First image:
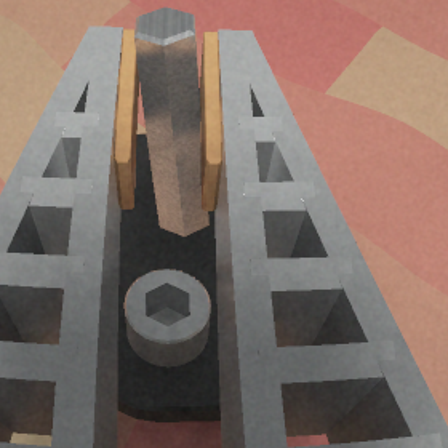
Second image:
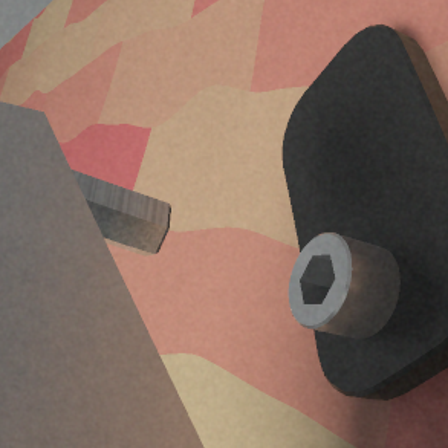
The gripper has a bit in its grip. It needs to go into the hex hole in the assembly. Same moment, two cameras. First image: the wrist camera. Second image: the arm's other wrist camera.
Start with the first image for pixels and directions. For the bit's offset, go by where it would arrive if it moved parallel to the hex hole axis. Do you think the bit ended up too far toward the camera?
Yes
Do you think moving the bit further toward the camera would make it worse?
Yes
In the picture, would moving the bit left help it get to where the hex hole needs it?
Yes
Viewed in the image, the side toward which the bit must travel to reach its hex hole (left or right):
Left
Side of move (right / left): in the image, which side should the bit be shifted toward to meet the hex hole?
Left
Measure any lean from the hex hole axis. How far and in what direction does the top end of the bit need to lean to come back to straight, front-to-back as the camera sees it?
7° toward the camera
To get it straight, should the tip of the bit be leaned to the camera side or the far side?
Lean it 7° to the far side.
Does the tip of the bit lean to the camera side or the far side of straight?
It leans to the camera side, by 7°.
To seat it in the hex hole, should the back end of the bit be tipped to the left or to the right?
right
